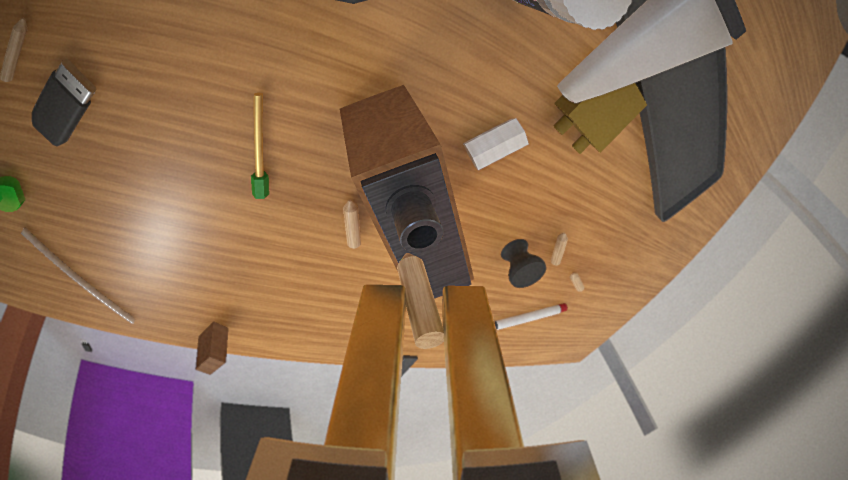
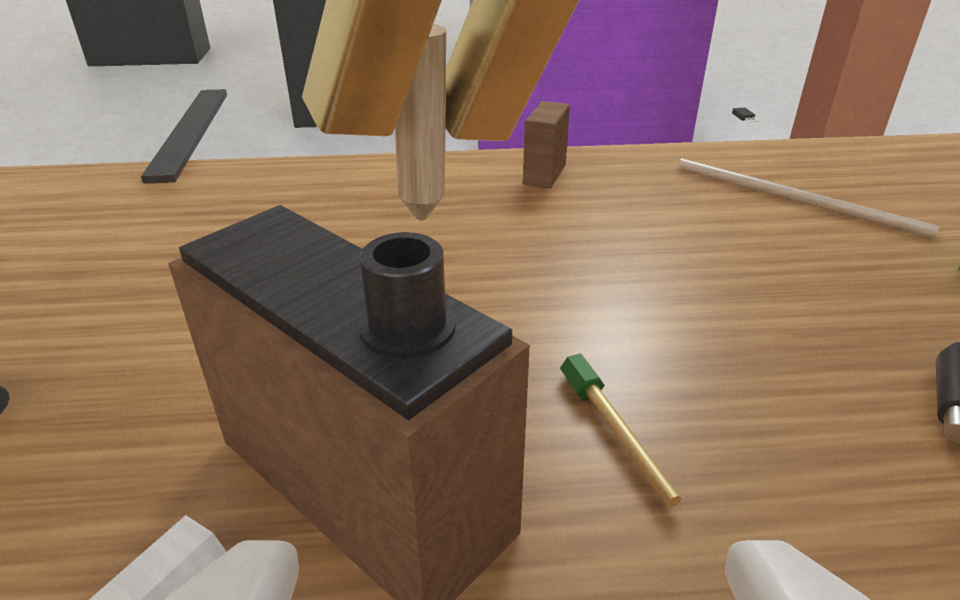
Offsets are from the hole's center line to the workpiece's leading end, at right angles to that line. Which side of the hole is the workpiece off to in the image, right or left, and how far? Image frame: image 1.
Left, 7.2 mm
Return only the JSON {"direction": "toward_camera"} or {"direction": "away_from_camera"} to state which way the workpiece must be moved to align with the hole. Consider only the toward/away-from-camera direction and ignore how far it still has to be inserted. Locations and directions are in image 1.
{"direction": "toward_camera"}
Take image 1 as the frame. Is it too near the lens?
No
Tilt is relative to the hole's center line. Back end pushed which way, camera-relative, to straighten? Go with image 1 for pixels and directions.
Away from the camera.
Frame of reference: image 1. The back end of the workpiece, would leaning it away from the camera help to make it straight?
Yes
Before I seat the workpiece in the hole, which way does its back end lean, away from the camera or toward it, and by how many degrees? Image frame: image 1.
Toward the camera, by 2 degrees.
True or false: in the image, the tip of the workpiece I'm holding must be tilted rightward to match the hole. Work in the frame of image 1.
False
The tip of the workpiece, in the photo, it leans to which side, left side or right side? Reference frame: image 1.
right
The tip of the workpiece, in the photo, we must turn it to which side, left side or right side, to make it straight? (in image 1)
left
